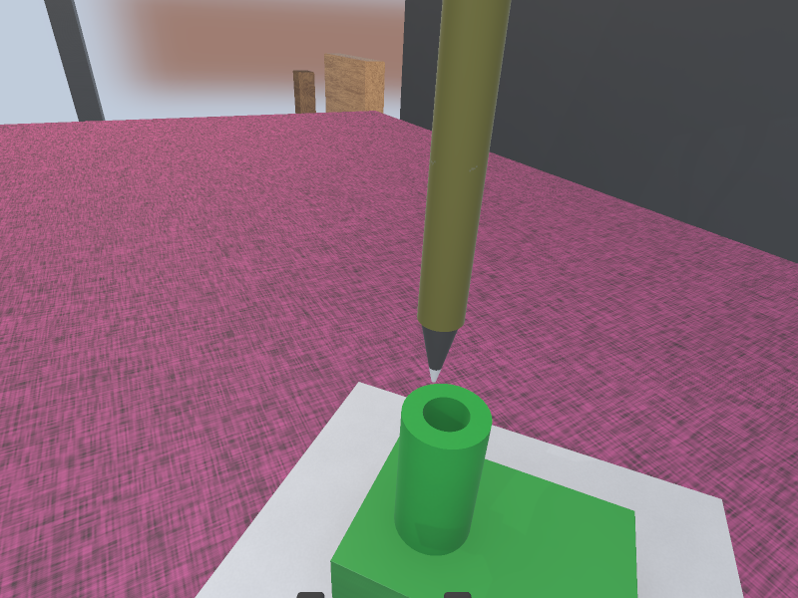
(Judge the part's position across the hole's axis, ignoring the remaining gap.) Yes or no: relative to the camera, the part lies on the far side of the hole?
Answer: No
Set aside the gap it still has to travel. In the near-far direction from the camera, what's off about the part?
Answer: It's too near the camera.
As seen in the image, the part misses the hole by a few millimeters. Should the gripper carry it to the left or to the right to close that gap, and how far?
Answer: To the right, 4.3 mm
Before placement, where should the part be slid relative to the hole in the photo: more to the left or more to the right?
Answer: It should be slid more to the right.
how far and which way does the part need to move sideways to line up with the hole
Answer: 4.3 mm right
